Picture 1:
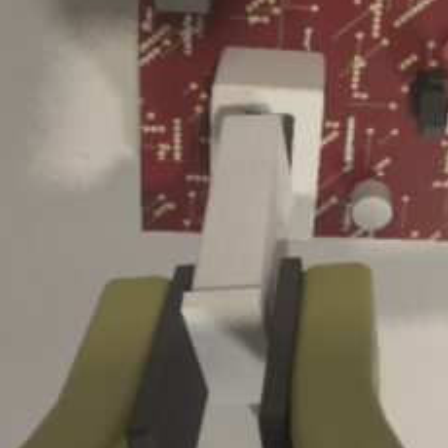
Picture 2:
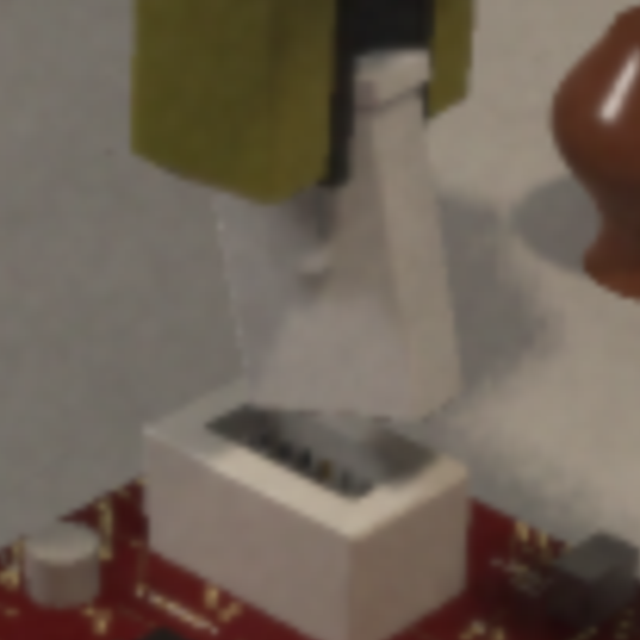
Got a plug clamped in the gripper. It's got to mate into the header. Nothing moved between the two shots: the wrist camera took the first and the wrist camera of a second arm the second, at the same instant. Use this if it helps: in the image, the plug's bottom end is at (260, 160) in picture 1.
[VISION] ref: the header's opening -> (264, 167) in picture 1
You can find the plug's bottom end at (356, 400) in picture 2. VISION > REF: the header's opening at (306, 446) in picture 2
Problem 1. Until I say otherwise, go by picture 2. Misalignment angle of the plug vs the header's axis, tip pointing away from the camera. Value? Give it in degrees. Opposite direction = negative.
-10
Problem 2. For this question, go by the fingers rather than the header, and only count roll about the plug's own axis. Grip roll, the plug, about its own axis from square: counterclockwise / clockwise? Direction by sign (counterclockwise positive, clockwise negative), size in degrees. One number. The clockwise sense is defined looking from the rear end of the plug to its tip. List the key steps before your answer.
Across its tip, its midline runs from (272, 393) to (444, 407)
Square in the fingers, that would run from (272, 393) to (444, 407)
So it's rolled about 0°
=> 0
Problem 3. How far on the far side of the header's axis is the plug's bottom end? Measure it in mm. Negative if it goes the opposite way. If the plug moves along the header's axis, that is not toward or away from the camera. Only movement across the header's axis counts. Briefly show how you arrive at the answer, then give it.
Picture 2: tip at (356, 400), header at (306, 446)
Picture 1: tip at (260, 160), header at (264, 167)
Let g be the gap along the axis, d the offset away from picture 2's camera, and s the offset to the right in picture 2
s ≈ 4.3 mm
In picture 2 it looks 4.1 mm out along the axis: 0.86 g + 0.52 d - 0.01 s = 4.1
In picture 1 it looks -0.6 mm across the axis (right is positive): -0.71 d - 0.71 s = -0.6
Solving: g = 6.9 mm, d = -3.5 mm
=> -3.5
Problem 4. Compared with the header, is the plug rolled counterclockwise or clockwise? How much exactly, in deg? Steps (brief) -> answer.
Across its tip, its midline runs from (272, 393) to (444, 407)
Matched to the header, that would run from (282, 387) to (434, 413)
So it's rolled about 9° counterclockwise
=> counterclockwise, 9°
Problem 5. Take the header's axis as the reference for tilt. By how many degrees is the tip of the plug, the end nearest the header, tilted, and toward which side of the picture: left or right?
10° to the right
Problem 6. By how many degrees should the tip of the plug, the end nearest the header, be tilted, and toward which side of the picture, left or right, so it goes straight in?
10° to the left
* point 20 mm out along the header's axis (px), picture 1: (253, 255)
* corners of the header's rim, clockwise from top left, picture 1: (239, 110), (295, 113), (288, 219), (234, 217)
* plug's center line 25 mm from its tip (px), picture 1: (239, 323)
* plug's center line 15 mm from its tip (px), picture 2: (329, 234)
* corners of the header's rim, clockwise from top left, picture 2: (201, 426), (262, 394), (414, 467), (353, 502)
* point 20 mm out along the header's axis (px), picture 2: (309, 244)
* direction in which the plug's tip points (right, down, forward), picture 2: [0.14, 0.91, 0.38]
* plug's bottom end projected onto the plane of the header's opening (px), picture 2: (354, 468)
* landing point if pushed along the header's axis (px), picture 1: (264, 134)
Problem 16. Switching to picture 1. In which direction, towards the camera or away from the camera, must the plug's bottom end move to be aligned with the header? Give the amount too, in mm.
away, 5.5 mm
